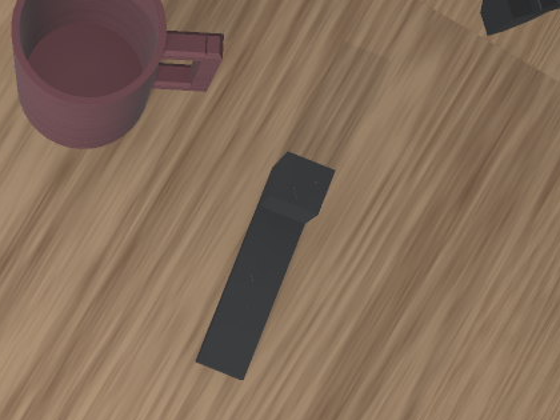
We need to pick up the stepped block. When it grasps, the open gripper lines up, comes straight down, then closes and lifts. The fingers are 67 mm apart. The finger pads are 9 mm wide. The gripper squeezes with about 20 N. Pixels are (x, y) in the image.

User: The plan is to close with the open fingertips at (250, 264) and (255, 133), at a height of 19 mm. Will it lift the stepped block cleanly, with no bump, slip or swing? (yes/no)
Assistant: no
